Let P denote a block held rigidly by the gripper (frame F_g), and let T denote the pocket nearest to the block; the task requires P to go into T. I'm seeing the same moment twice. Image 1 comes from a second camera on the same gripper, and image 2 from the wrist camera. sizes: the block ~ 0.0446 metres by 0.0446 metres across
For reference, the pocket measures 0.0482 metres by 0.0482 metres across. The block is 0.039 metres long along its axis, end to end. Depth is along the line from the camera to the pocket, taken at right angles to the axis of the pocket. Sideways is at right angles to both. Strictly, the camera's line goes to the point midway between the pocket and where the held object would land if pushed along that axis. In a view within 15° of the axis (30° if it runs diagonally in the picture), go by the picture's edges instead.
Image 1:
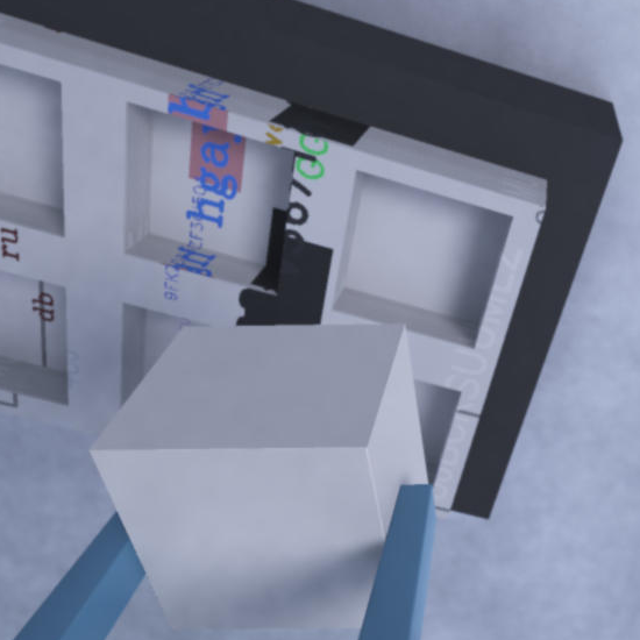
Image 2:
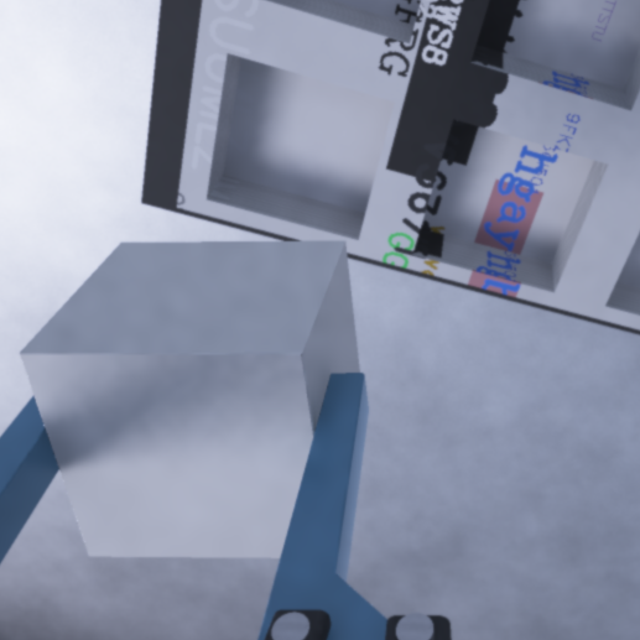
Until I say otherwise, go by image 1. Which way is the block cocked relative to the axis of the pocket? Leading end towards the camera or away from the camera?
Towards
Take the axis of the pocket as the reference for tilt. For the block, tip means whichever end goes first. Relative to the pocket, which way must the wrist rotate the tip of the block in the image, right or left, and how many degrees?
Right, 2 degrees
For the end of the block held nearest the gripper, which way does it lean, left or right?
right
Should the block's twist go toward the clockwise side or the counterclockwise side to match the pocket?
clockwise
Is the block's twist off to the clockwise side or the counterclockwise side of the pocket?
counterclockwise
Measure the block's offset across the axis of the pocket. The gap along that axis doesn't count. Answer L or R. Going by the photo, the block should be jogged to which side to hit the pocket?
R
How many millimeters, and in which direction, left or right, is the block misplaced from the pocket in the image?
8.8 mm, left
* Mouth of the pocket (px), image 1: [419, 265]
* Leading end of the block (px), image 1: [315, 413]
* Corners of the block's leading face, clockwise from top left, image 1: [183, 326], [405, 322], [429, 489], [238, 490]
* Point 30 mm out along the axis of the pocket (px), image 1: [402, 307]
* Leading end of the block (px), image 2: [250, 336]
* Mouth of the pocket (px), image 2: [297, 152]
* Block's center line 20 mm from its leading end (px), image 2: [221, 395]
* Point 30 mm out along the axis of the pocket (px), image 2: [273, 198]
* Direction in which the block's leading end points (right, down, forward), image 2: [0.03, -0.47, 0.88]
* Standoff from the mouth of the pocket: 87.6 mm
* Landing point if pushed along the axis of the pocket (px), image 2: [326, 161]
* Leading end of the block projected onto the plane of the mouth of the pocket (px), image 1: [391, 256]
